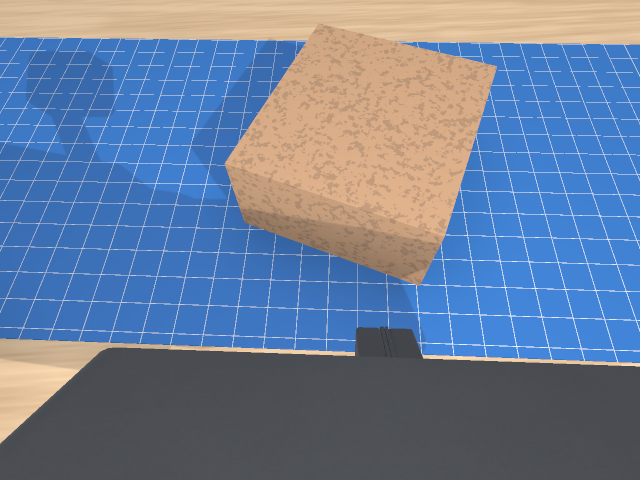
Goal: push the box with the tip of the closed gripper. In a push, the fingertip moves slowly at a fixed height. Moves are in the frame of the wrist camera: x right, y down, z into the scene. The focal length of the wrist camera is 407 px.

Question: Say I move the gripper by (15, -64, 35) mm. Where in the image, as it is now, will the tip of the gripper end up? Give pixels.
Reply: (404, 182)

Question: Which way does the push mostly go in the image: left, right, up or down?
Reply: up

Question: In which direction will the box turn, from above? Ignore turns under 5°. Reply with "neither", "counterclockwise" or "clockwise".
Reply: counterclockwise

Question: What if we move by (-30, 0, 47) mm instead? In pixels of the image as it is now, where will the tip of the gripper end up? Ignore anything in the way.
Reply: (307, 317)

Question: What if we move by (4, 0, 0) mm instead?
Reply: (393, 341)

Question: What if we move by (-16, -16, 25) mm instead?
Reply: (337, 291)

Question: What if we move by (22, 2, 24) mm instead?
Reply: (426, 331)

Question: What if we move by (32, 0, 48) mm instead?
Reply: (433, 316)

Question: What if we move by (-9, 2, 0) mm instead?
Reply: (359, 348)
